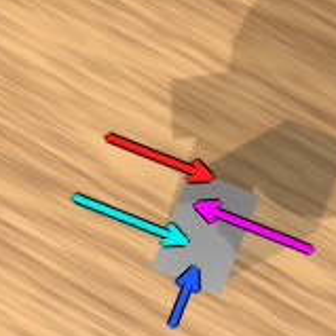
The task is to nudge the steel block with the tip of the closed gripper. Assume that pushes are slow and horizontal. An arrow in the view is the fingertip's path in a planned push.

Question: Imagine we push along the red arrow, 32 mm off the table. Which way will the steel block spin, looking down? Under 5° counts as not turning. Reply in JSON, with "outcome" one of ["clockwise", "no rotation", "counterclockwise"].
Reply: {"outcome": "clockwise"}
